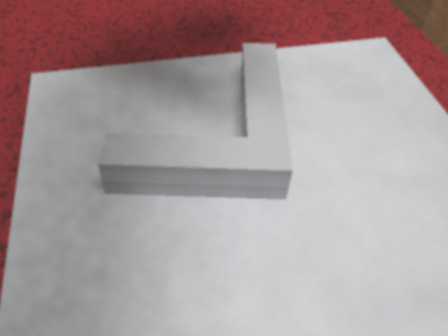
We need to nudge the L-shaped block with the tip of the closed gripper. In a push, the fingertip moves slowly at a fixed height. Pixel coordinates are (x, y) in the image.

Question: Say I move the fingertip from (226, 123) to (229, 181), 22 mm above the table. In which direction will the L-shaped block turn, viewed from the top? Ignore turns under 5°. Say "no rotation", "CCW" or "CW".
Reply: no rotation
